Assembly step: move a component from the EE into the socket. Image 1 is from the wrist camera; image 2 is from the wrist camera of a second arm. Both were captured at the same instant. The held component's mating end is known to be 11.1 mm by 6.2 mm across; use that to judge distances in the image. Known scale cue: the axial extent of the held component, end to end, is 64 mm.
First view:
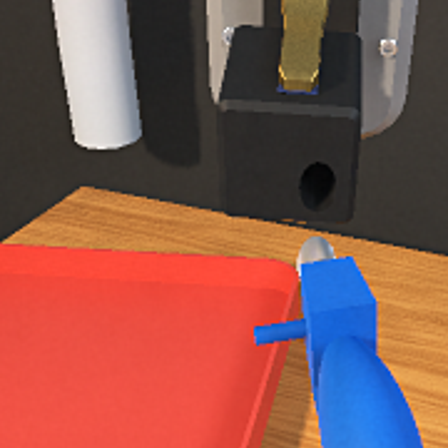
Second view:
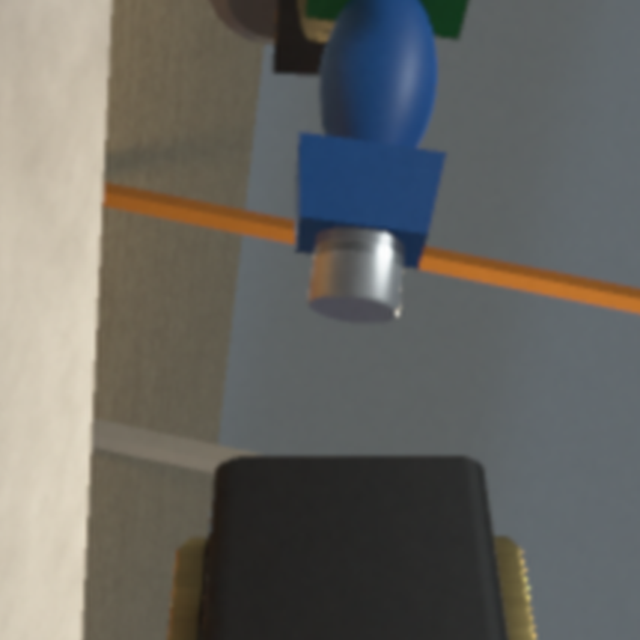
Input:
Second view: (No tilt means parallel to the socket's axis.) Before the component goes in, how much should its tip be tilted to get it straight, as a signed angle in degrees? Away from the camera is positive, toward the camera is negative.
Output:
-12.3°

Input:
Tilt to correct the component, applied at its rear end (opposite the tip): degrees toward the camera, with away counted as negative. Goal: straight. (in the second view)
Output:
-12.3°

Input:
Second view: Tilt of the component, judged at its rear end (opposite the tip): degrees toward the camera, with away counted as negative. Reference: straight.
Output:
12.3°

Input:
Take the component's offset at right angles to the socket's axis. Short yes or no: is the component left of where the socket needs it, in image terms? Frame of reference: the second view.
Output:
No

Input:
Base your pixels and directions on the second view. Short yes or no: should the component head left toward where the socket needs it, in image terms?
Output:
Yes

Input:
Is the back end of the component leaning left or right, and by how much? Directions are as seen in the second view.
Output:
Right, 7.1°

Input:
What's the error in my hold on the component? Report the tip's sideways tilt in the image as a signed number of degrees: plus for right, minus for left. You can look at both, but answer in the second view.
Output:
-7.1°

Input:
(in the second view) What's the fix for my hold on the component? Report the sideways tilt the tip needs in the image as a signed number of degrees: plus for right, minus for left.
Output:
7.1°
